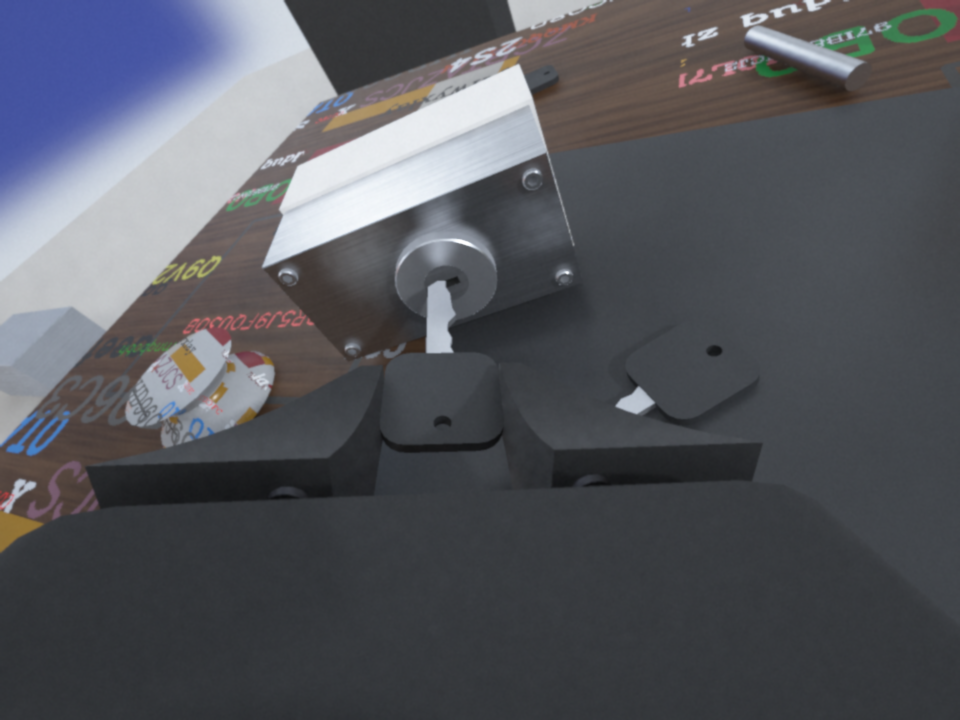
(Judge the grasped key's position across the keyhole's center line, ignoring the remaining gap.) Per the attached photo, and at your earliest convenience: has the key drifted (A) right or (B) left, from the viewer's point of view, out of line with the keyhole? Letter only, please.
B
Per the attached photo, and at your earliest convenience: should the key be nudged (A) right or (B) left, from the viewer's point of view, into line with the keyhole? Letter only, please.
A
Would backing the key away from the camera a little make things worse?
No
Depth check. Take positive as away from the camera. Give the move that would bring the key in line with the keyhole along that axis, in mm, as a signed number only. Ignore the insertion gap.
+3.4
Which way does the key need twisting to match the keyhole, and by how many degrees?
Counterclockwise, 24°
